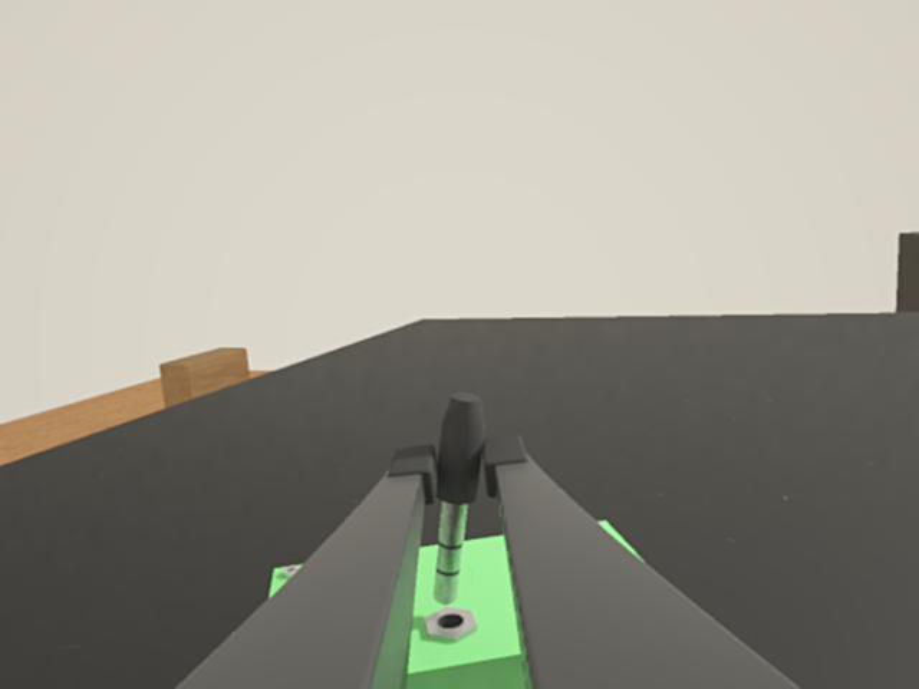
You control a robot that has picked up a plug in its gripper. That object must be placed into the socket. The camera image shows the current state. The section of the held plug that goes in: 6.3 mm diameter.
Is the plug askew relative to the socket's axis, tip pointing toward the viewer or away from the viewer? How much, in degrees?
4.1° away
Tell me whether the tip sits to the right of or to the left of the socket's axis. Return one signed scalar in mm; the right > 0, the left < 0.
-1.1
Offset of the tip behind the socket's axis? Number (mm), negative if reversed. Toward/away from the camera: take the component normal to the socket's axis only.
4.4
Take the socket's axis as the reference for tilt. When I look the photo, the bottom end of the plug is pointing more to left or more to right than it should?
left
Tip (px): (444, 600)
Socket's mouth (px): (450, 621)
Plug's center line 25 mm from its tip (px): (453, 513)
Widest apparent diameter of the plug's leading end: 17 px
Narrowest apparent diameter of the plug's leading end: 10 px
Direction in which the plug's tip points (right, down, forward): [-0.10, 0.97, 0.23]
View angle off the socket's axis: 58.4°
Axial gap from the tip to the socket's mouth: 3.5 mm
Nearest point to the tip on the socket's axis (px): (449, 608)
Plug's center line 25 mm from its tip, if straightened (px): (437, 510)
